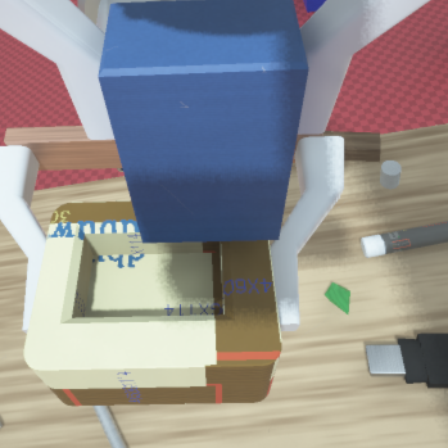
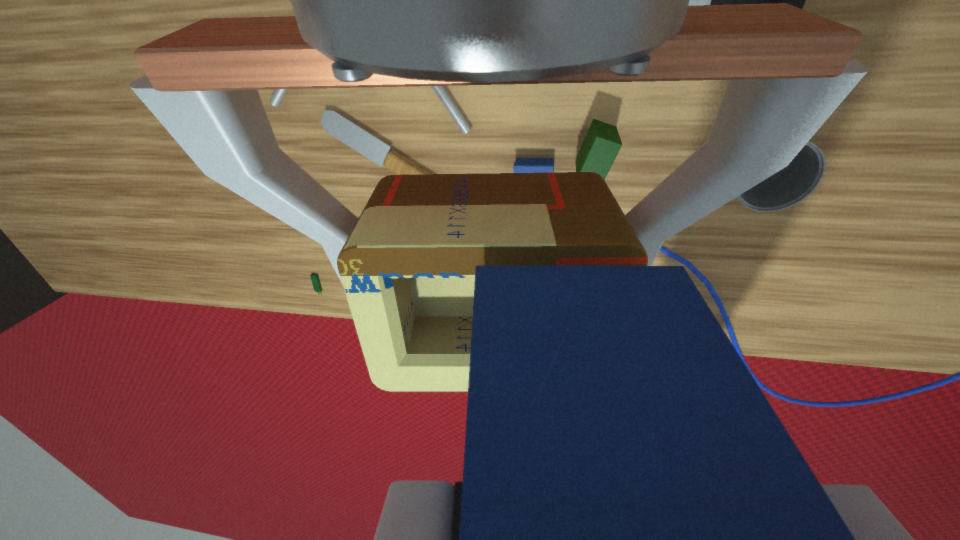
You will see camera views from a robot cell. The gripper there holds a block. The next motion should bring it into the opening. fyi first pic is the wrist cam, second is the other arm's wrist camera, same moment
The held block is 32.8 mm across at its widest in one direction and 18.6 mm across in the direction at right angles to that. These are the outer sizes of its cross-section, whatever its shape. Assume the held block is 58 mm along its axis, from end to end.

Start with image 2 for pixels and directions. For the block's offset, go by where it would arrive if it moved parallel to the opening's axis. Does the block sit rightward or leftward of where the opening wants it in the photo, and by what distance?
Rightward, 16.7 mm
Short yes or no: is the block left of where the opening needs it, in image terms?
No
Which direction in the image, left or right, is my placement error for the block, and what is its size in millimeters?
Right, 16.7 mm
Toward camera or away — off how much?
10.1 mm toward the camera.
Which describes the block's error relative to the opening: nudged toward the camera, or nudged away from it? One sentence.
It's nudged toward the camera.
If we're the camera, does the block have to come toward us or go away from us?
away from us
